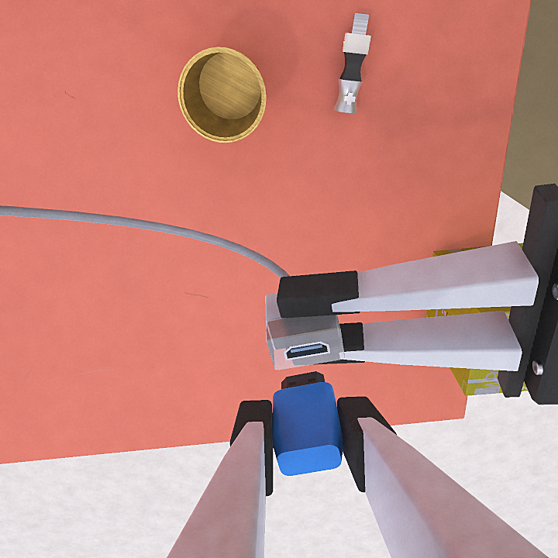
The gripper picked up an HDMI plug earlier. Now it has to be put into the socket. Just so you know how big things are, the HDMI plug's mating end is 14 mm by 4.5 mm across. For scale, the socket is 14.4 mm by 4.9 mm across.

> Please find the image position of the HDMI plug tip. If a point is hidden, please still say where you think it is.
(302, 379)
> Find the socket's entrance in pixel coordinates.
(306, 350)
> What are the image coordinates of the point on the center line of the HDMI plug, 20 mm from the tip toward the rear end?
(306, 423)
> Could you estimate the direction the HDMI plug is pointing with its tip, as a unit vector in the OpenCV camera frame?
[0.00, -0.41, 0.91]
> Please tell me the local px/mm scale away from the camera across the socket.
2.0
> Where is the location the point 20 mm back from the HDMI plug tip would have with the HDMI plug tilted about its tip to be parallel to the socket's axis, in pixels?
(309, 434)
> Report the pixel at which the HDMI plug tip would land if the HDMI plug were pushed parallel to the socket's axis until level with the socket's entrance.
(299, 351)
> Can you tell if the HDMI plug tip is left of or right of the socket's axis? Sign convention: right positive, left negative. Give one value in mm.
-2.5
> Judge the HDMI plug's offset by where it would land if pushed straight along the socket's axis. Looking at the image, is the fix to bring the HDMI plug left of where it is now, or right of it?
The fix is to bring it right.
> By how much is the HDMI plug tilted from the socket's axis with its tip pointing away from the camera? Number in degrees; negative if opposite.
13.1
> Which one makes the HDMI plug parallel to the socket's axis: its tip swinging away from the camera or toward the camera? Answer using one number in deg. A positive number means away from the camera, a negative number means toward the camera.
-13.1
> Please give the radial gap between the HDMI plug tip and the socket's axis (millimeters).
2.5
